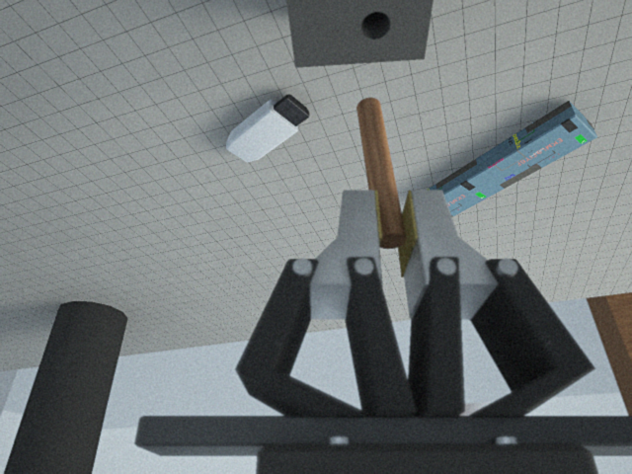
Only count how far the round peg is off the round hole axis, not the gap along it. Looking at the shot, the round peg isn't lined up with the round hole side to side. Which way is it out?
Left
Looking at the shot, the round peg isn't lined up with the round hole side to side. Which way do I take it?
Right
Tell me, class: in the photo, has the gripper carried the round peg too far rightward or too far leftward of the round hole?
It has carried it too far leftward.
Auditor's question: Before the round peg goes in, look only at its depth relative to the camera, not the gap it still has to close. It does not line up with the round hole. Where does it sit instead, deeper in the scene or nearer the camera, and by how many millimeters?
Deeper in the scene, 29.3 mm
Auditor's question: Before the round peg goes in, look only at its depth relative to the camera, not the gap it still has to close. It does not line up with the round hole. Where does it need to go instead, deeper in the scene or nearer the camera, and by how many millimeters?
Nearer the camera, 29.3 mm
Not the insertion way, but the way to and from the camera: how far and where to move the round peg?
29.3 mm closer to the camera
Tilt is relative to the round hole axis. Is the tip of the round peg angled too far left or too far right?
Too far left
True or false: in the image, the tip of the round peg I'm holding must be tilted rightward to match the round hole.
True
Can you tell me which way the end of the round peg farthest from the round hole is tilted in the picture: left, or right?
Right
